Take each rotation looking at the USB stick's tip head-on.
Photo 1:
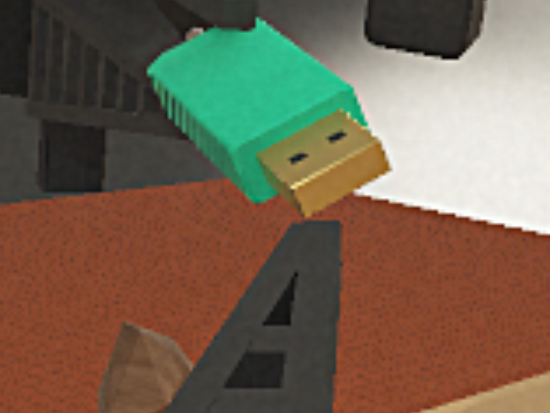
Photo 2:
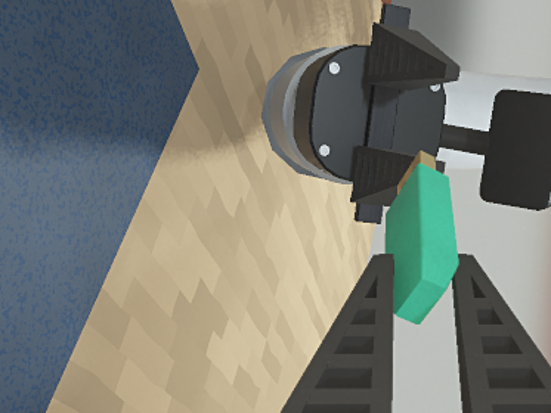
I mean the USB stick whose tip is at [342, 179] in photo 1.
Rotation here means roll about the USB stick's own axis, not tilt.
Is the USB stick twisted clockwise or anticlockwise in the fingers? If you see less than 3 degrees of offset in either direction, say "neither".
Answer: Anticlockwise
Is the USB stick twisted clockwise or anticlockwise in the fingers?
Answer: Anticlockwise
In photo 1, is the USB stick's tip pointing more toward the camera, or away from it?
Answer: Toward
